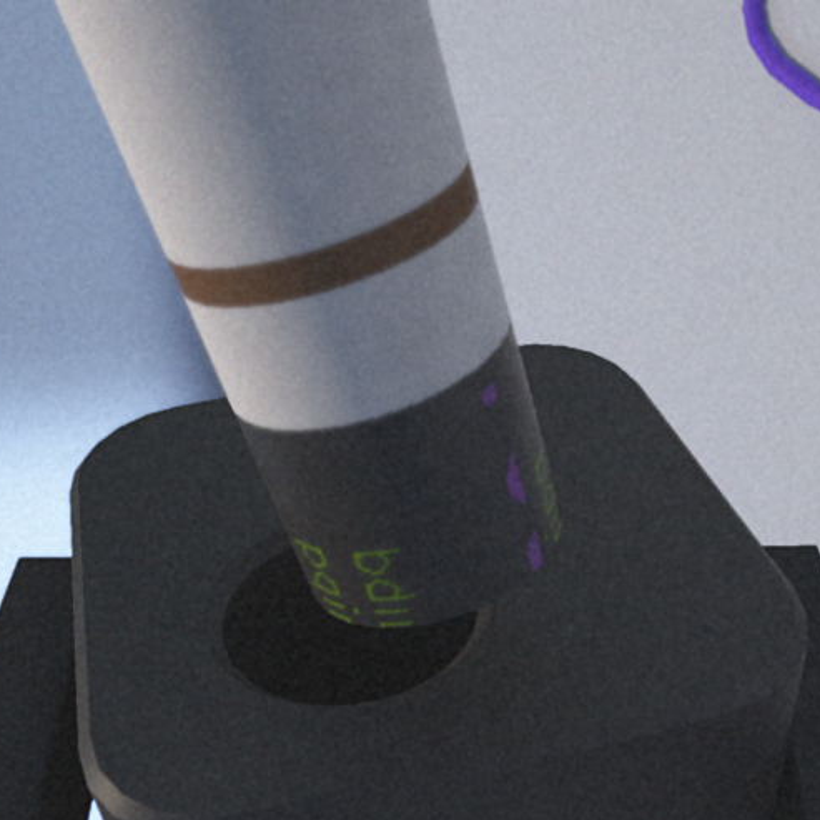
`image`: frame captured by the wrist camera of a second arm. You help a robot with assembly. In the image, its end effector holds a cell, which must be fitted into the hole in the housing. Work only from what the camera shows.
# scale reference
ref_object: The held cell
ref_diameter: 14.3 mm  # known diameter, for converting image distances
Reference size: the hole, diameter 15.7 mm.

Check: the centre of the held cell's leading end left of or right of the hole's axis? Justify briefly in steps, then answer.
Tip at (436, 548), hole at (348, 600)
Gap along the axis ≈ 6.4 mm
Pushed straight in, it lands at (443, 632)
Its miss has a component of 90.3 px right
Scale that way ≈ 16.79 px/mm
Offset = 90.3 / 16.79 = 5.4 mm
Answer: Right
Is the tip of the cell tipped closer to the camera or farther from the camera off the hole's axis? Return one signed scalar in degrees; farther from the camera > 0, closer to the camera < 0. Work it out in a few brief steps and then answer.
If it were straight, the cell would be seen about 51° from end-on
It's seen about 58° from end-on
Its tail end leans 58 - 51 = 7° farther from the camera, so its tip points closer to the camera
Answer: -7
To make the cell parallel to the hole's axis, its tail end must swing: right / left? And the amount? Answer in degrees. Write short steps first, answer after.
Tip at (436, 548)
20 mm back along its center line: (313, 193)
If it were straight, that would be at (406, 193)
The difference has a component of 91.3 px left
At about 22.67 px/mm, that's 91.3 / 22.67 = 4.0 mm
Its tail end leans asin(4.0 / 20) = 12° that way, so its tip points right
Answer: 12 degrees right
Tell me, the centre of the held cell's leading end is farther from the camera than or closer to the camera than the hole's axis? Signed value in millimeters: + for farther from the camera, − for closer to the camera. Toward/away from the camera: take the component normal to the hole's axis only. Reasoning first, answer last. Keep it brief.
Tip at (436, 548), hole at (348, 600)
Gap along the axis ≈ 6.4 mm
Pushed straight in, it lands at (443, 632)
Its miss has a component of 44.2 px closer to the camera
Scale that way ≈ 11.23 px/mm
Offset = 44.2 / 11.23 = 3.9 mm
Answer: -3.9
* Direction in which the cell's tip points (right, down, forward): [0.25, 0.78, 0.58]
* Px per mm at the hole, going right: 16.5
